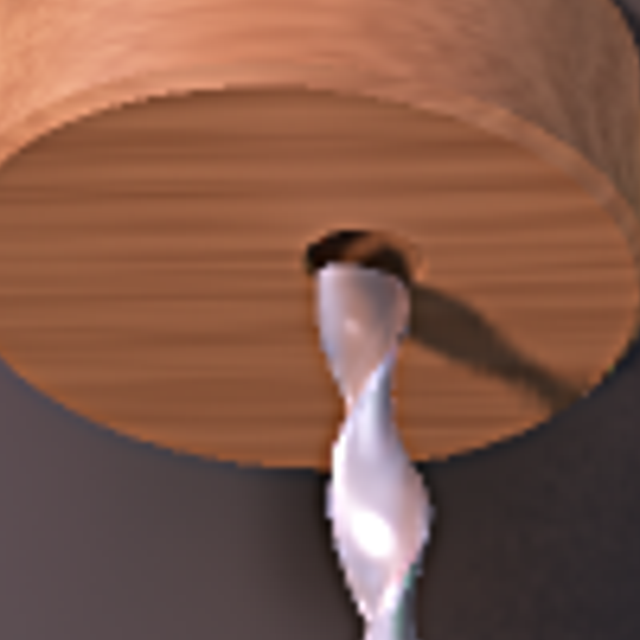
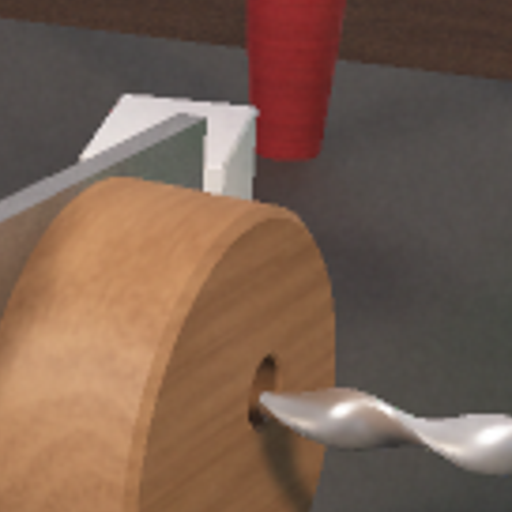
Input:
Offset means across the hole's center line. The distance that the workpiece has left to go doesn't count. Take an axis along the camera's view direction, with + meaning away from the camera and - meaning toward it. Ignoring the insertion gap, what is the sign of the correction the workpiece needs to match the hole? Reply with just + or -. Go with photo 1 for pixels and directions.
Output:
-
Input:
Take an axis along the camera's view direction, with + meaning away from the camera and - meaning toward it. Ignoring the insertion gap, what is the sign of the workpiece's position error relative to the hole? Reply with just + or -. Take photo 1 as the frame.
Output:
+
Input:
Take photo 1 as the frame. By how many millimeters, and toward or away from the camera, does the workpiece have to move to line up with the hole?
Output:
2 mm toward the camera.
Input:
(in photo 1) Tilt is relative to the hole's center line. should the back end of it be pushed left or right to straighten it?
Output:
left
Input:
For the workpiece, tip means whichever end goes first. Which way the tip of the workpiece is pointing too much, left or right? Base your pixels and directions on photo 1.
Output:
It points too much to the left.
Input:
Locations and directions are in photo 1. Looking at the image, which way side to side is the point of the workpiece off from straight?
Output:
Left
